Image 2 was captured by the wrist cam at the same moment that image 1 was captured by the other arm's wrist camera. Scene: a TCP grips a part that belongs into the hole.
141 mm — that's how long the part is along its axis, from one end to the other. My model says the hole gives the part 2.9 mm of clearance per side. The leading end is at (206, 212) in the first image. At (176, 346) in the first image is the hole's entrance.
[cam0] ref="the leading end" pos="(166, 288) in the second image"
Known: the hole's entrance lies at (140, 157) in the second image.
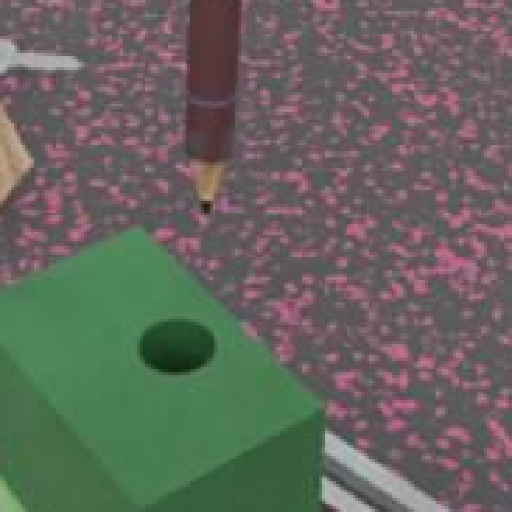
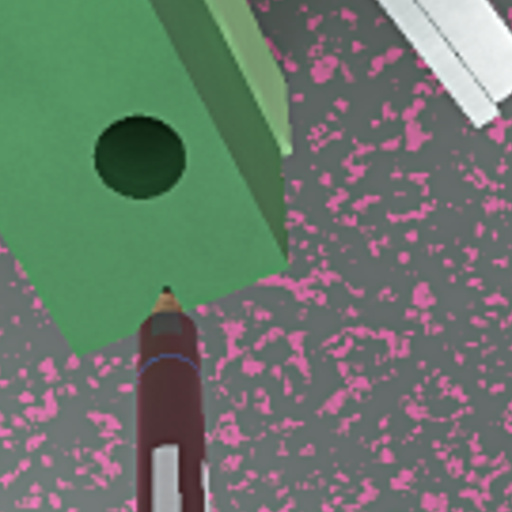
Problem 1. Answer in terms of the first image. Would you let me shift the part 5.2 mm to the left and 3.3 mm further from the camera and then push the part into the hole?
No. Tilt the part's tail end 3 deg to the left, pivoting on its leading end. Then make that move, and guide it straight in.

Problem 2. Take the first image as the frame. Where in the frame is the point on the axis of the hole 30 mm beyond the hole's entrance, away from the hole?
(171, 205)

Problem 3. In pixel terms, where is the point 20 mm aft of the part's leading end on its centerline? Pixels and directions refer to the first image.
(210, 103)

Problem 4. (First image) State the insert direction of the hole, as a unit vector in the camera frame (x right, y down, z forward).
[-0.01, 0.77, 0.64]

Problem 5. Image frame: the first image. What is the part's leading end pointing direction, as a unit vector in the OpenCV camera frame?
[-0.05, 0.77, 0.63]

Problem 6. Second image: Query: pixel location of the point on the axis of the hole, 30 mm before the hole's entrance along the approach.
(127, 256)

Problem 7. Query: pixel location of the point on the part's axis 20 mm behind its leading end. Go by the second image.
(169, 373)

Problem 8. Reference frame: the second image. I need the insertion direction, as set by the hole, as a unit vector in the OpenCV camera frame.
[-0.03, -0.45, 0.89]

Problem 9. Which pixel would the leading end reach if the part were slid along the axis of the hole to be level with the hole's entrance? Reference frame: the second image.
(174, 183)

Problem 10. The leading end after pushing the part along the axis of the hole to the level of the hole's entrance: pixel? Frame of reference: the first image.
(209, 359)
